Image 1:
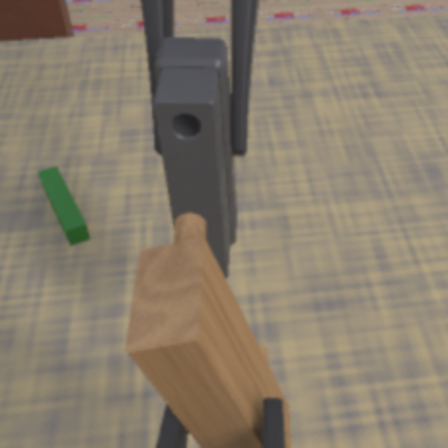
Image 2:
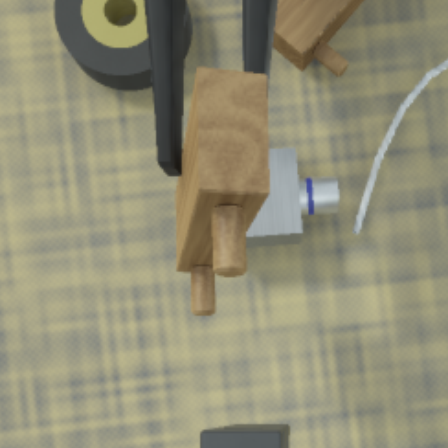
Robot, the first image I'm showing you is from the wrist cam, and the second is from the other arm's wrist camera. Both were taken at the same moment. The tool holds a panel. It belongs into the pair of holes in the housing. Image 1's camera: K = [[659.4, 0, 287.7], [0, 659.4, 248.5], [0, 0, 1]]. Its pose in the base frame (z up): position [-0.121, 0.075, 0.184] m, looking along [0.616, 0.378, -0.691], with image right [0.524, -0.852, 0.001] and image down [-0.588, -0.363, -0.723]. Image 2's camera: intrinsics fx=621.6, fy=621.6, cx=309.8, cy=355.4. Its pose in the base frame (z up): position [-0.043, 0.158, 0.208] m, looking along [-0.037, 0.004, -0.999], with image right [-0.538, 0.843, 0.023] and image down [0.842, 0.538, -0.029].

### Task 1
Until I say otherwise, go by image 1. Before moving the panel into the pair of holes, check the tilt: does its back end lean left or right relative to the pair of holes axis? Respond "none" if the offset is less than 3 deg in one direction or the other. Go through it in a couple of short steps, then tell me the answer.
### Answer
Leading end at (227, 293)
30 mm back along its center line: (224, 421)
If it were straight, that would be at (217, 422)
The difference has a component of 6.1 px right
At about 5.54 px/mm, that's 6.1 / 5.54 = 1.1 mm
Its back end leans asin(1.1 / 30) = 2° that way, so its leading end points left
Answer: none
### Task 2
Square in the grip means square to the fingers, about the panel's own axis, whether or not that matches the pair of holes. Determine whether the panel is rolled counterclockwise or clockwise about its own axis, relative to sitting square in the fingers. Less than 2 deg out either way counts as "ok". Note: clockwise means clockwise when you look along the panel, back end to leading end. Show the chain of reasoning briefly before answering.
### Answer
Across its leading end, its midline runs from (214, 295) to (239, 290)
Square in the fingers, that would run from (213, 293) to (240, 292)
So it's rolled about 15° counterclockwise
Answer: counterclockwise
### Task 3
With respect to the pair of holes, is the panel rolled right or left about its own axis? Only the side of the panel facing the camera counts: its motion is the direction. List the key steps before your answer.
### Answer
Across its leading end, its midline runs from (214, 295) to (239, 290)
Matched to the pair of holes, that would run from (213, 293) to (240, 292)
So it's rolled about 15° left
Answer: left
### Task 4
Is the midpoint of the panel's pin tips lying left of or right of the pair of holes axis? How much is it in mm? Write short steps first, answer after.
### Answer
Leading end at (227, 293), pair of holes at (195, 202)
Gap along the axis ≈ 26.0 mm
Pushed straight in, it lands at (233, 207)
Its miss has a component of 37.7 px right
Scale that way ≈ 4.24 px/mm
Offset = 37.7 / 4.24 = 8.9 mm
Answer: 8.9 mm right
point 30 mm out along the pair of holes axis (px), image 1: (182, 302)
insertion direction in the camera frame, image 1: [-0.01, -0.73, 0.68]
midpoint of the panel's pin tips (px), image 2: (214, 297)
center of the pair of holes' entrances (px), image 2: (254, 426)
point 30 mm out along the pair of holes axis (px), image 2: (257, 277)
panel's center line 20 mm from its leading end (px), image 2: (212, 202)
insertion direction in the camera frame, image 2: [-0.01, 1.00, -0.09]
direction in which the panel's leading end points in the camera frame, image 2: [0.03, 1.00, -0.09]
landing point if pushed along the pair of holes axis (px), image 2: (212, 425)
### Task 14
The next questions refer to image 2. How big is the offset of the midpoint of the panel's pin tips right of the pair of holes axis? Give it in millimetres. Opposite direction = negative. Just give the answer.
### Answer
-8.5
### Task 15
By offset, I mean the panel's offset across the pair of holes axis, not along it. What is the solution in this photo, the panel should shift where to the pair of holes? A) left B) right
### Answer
B
